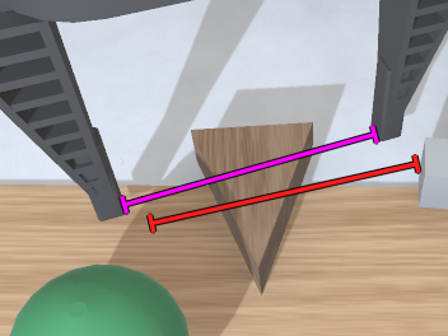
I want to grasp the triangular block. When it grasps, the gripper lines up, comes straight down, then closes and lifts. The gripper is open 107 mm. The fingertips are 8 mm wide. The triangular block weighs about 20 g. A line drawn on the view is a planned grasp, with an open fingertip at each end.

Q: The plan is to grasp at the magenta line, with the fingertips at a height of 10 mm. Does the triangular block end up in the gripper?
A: Yes.
